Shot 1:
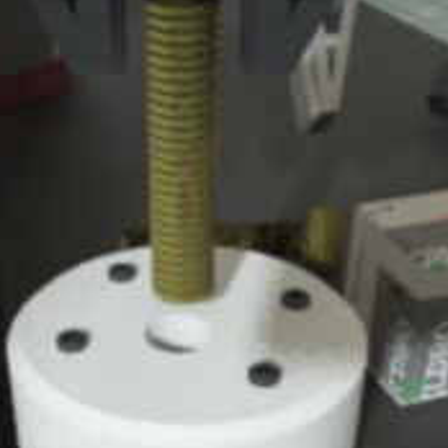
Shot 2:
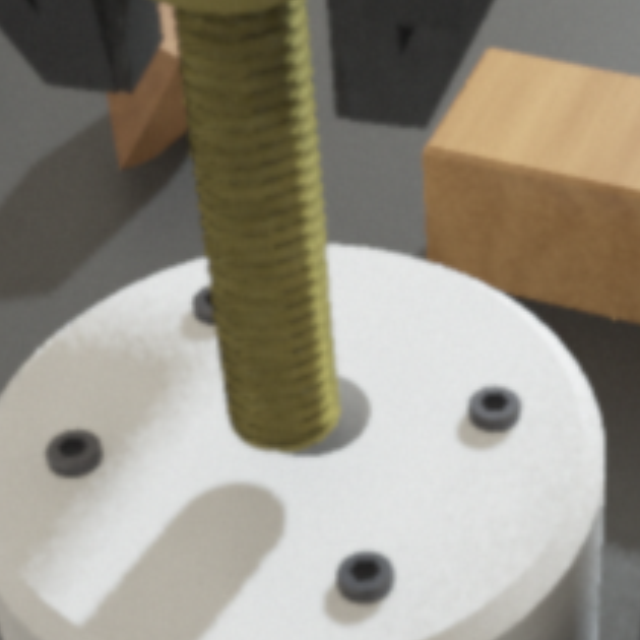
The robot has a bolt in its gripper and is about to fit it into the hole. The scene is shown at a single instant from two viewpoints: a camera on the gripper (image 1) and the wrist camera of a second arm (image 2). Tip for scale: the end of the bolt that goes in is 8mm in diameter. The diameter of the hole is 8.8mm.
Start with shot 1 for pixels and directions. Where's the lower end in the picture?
(182, 290)
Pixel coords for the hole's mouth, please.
(178, 333)
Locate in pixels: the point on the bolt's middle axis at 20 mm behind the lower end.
(182, 136)
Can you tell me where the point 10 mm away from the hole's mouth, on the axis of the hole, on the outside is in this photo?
(178, 262)
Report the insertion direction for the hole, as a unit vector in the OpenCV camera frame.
[0.00, 0.79, 0.62]
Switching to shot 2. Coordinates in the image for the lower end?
(284, 416)
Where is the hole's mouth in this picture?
(311, 413)
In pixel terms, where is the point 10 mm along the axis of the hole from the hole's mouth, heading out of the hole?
(299, 310)
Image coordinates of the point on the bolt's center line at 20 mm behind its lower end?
(259, 186)
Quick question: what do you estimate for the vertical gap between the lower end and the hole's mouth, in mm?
3.8
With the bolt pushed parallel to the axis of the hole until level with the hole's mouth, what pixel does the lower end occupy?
(288, 454)
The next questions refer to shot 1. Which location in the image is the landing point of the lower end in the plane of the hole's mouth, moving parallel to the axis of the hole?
(182, 316)
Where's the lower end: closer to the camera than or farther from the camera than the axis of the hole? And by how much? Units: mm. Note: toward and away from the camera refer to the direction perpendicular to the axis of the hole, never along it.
4.2 mm farther
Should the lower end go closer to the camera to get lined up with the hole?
yes
